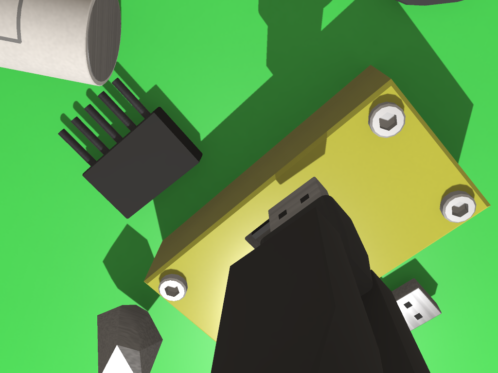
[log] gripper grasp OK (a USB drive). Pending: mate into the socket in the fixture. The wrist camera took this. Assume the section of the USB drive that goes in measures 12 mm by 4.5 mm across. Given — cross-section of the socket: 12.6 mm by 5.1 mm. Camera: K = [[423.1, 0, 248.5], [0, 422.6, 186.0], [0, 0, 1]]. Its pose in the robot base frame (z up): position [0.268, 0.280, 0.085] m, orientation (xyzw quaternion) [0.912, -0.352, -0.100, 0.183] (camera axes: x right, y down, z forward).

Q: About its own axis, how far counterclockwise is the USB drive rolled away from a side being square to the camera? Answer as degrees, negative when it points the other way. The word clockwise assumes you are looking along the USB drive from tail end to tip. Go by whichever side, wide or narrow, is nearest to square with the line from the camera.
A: 25
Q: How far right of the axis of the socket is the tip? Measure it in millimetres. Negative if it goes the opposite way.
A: 5.8
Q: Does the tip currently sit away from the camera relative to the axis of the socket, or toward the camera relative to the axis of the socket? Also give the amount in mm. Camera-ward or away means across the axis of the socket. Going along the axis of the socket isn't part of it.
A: Toward, 10.3 mm
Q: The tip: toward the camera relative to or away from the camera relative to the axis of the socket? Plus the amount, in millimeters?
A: Toward, 10.3 mm
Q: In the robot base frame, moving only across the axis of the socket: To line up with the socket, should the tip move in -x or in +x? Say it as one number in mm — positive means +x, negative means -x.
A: -11.0
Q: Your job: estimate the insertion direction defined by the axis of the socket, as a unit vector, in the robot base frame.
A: [0.00, 0.00, -1.00]
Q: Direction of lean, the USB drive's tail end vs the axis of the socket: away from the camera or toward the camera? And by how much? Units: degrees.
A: Away, 2°
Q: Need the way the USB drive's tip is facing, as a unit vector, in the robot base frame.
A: [-0.03, 0.07, -1.00]
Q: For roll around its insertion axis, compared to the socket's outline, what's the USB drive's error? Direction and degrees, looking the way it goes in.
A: Clockwise 3°
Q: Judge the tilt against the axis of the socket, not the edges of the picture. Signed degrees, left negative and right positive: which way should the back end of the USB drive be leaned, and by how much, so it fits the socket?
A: -4°
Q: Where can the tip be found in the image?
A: (297, 200)
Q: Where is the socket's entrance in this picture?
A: (271, 229)
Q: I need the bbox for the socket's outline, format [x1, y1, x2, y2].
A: [243, 206, 300, 252]
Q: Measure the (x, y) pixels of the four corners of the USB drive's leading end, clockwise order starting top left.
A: (267, 210), (314, 175), (327, 190), (281, 224)
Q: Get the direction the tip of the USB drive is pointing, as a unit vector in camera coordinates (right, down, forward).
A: [-0.02, -0.43, 0.90]
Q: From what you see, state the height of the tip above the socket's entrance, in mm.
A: 6.4 mm
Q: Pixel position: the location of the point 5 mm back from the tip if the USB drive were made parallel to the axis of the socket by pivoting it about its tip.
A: (298, 211)
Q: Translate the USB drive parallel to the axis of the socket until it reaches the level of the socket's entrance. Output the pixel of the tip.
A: (295, 187)
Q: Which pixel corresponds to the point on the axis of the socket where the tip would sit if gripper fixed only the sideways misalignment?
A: (271, 244)
